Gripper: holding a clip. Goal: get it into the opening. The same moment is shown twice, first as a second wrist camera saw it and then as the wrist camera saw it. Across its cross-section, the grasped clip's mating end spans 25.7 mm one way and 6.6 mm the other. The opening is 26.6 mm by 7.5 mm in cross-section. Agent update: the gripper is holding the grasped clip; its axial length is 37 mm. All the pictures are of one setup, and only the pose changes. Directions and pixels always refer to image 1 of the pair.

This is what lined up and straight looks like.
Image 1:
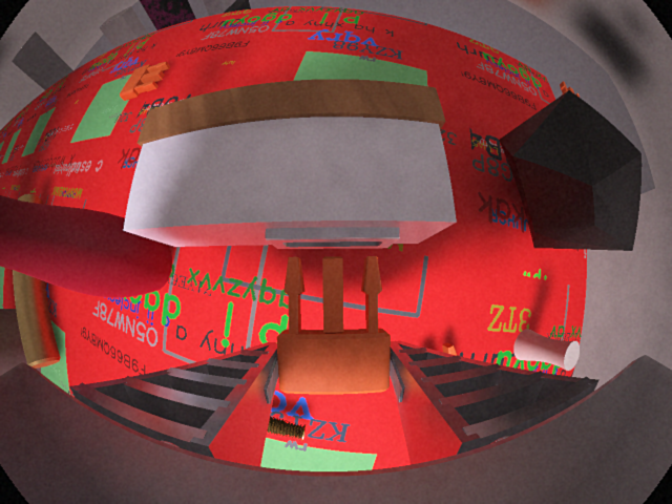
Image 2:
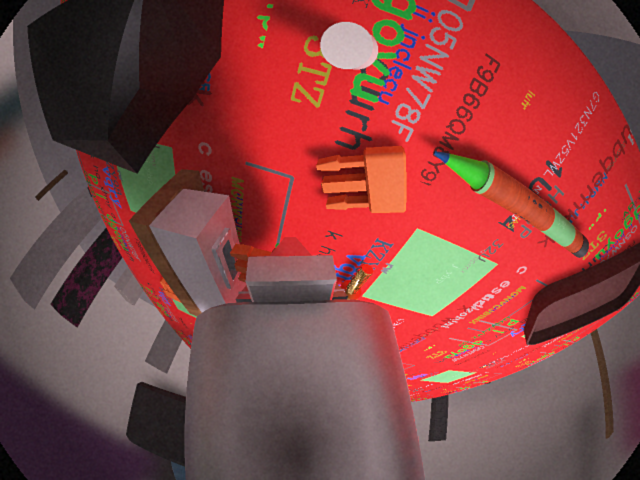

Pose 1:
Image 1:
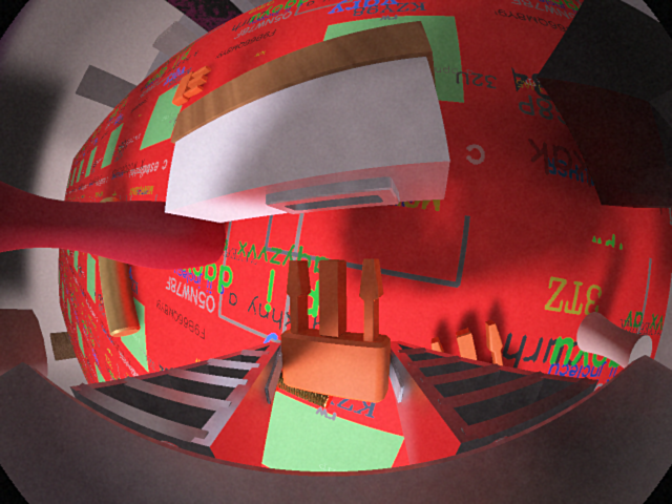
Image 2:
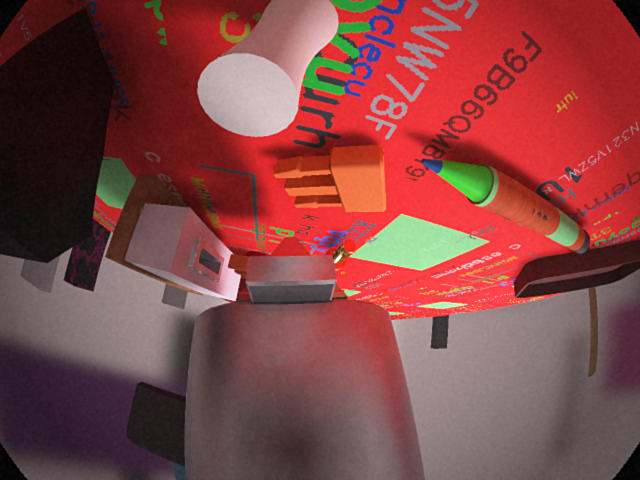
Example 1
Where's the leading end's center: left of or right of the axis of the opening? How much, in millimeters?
Right, 0.1 mm
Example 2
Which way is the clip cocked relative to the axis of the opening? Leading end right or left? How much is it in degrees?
0°
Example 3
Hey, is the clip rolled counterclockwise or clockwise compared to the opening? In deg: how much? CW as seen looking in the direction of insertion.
0°
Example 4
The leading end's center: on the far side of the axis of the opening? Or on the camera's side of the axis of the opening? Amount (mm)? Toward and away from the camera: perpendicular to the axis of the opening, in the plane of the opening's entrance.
Far side, 0.1 mm
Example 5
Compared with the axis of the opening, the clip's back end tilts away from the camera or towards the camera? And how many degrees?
0°

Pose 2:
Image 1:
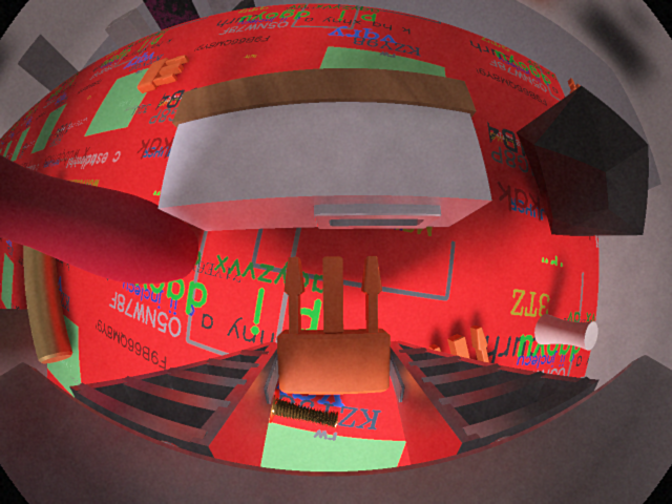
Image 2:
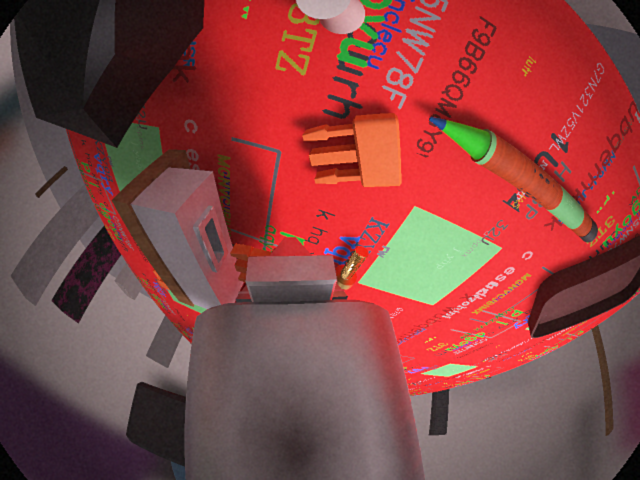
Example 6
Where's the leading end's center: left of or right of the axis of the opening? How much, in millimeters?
Left, 12.4 mm
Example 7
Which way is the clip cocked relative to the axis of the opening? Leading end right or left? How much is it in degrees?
0°
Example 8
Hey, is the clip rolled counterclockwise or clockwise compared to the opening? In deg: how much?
Clockwise, 2°
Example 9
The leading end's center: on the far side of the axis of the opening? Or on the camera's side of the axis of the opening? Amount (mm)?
Camera's side, 1.5 mm
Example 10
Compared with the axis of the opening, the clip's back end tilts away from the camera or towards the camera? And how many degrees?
0°

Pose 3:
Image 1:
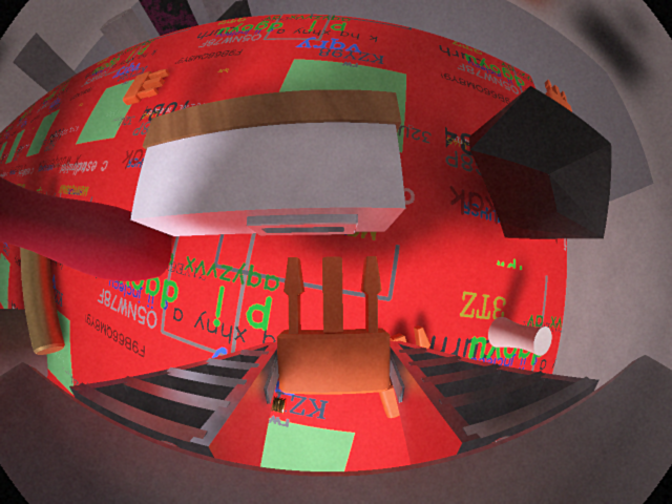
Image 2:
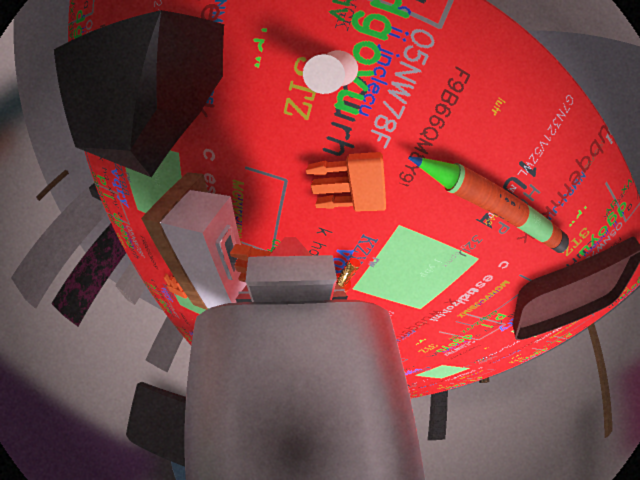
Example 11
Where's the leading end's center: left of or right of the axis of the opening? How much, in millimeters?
Right, 8.5 mm
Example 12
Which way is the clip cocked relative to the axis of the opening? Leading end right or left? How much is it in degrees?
0°
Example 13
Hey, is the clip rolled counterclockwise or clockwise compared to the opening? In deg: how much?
0°
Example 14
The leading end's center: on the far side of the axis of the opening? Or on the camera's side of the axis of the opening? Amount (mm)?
Camera's side, 11.7 mm
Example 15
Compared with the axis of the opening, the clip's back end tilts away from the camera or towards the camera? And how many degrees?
0°

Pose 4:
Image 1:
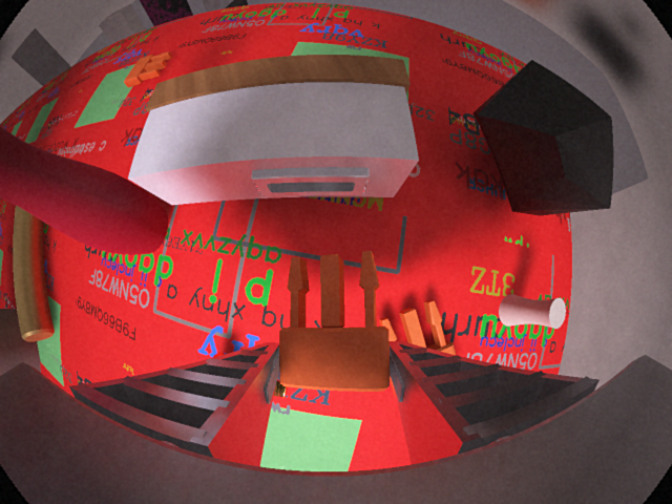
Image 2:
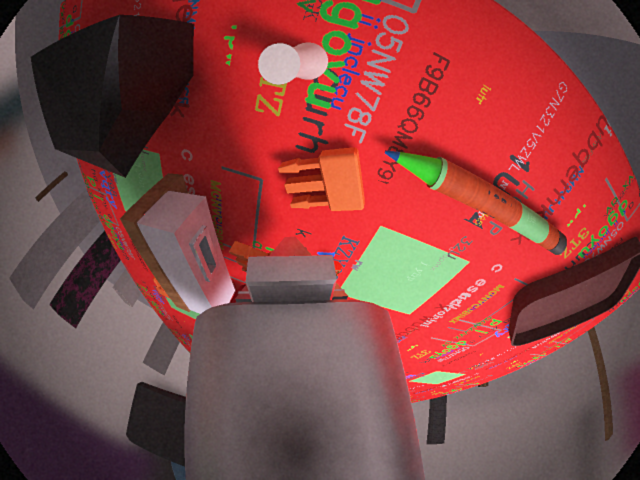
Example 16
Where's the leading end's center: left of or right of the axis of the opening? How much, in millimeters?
Right, 6.4 mm
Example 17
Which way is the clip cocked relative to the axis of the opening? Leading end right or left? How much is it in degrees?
0°
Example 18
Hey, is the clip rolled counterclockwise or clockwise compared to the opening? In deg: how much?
Counterclockwise, 15°
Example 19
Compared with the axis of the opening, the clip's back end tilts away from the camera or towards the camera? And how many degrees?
Towards, 8°
